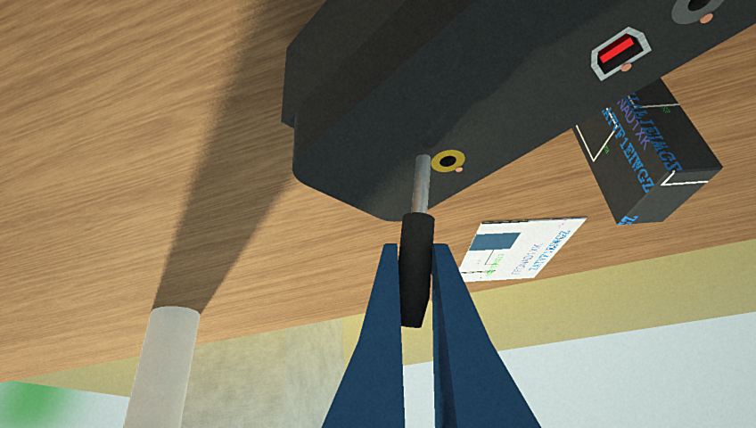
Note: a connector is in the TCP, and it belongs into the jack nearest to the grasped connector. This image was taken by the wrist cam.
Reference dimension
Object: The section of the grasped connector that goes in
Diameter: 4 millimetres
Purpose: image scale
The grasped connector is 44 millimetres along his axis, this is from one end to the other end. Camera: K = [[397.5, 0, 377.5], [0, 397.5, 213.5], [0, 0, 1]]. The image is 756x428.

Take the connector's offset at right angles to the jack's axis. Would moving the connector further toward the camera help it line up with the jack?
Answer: No

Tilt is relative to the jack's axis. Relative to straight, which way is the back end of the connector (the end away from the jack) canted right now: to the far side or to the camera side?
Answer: Far side

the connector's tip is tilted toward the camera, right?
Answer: yes

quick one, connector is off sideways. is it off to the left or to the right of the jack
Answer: to the left

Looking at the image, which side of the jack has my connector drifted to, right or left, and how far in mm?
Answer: Left, 6.1 mm

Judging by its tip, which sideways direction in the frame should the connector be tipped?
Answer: Left

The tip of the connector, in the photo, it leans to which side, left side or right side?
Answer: right

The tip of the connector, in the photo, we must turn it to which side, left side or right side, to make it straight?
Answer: left
